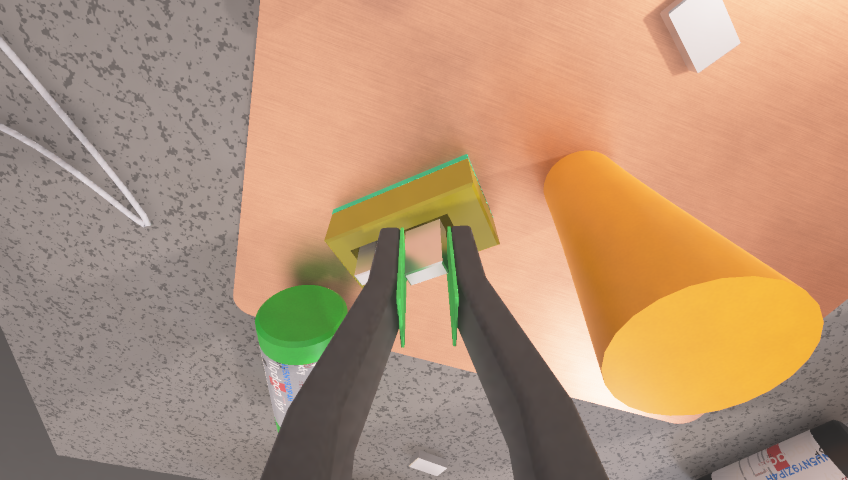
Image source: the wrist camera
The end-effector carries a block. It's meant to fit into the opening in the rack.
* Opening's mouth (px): [430, 232]
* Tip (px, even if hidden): [425, 230]
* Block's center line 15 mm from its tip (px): [425, 253]
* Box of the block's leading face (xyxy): [407, 219, 443, 240]
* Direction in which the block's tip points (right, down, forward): [-0.01, -0.61, 0.79]
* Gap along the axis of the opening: 4.5 mm
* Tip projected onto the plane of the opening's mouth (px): [425, 223]
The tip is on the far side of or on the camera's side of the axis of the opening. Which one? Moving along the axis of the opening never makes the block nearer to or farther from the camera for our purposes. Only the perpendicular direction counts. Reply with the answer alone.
Camera's side
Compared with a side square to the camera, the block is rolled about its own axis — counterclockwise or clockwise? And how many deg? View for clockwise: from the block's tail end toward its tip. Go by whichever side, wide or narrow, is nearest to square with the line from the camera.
24 degrees counterclockwise
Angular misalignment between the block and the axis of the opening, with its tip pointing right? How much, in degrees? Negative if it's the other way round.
0
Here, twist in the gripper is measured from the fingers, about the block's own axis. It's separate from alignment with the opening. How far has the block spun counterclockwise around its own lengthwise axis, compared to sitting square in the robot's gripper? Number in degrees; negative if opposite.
23
